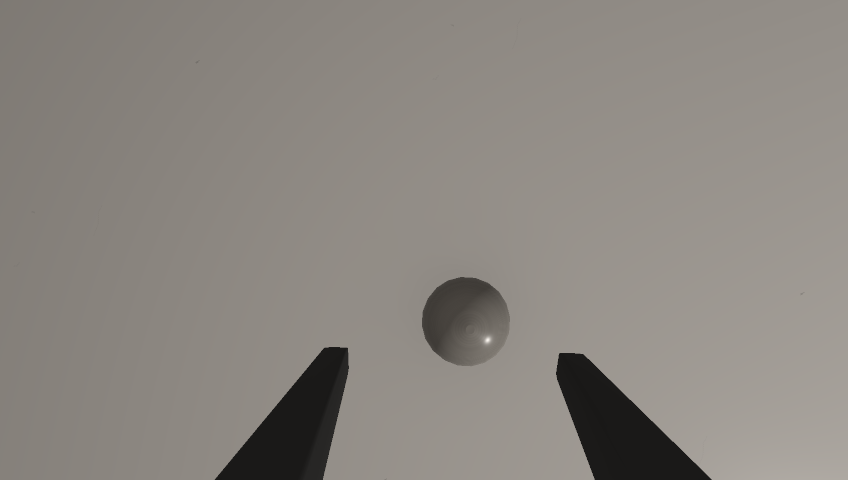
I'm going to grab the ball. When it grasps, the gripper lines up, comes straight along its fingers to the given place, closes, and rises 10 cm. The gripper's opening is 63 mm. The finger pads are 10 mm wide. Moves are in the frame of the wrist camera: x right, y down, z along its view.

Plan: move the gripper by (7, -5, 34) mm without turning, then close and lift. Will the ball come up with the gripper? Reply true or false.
true
